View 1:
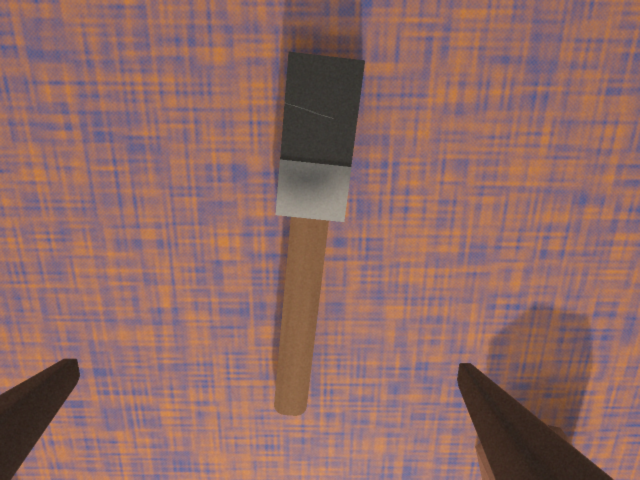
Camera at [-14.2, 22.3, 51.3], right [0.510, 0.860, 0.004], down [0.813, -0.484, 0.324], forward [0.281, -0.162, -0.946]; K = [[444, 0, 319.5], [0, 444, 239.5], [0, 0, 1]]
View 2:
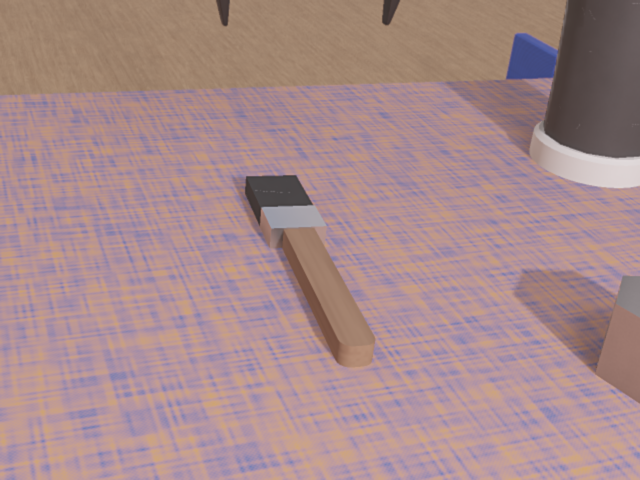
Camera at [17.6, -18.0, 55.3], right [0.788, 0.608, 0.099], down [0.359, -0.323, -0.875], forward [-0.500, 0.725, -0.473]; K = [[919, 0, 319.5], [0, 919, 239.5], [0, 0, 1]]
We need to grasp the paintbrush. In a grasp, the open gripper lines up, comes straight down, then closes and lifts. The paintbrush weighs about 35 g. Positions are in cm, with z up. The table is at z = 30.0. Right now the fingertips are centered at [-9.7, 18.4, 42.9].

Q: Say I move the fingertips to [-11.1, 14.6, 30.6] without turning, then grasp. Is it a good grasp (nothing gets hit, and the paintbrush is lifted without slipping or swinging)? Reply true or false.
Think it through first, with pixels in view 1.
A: Open fingertips: [127, 229] and [300, 232]
Their height above the table: 0.6 cm
Way in: a finger hits the paintbrush at [300, 231].
Answer: false
